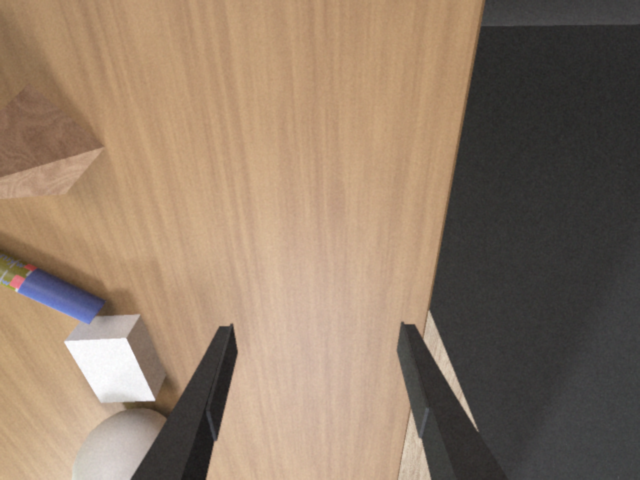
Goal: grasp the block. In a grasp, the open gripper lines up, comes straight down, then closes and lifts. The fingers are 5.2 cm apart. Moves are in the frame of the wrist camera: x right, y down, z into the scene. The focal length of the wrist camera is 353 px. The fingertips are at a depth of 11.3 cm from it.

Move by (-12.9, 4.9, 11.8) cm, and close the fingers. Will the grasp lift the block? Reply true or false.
true
